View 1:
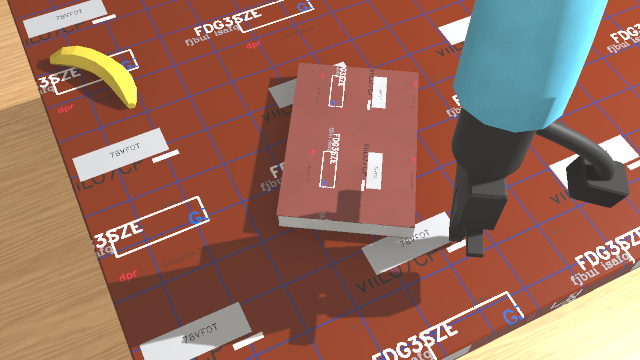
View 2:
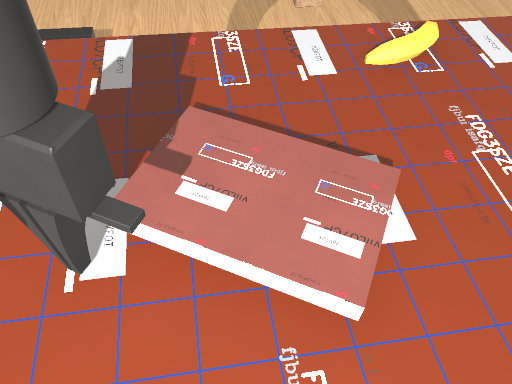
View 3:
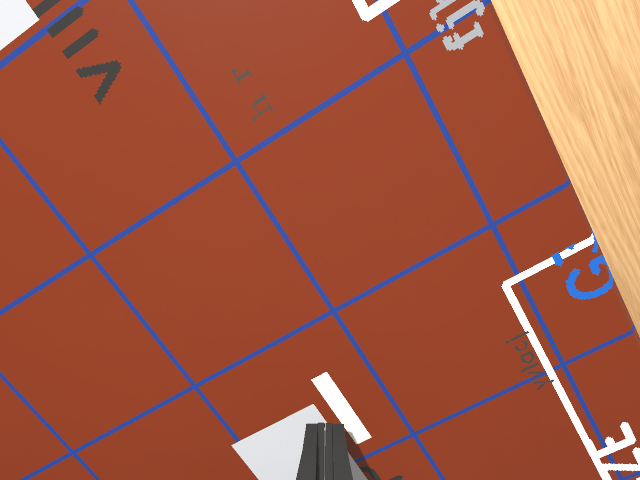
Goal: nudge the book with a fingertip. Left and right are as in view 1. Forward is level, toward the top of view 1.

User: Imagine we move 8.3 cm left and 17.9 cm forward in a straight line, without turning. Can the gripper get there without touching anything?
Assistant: No.
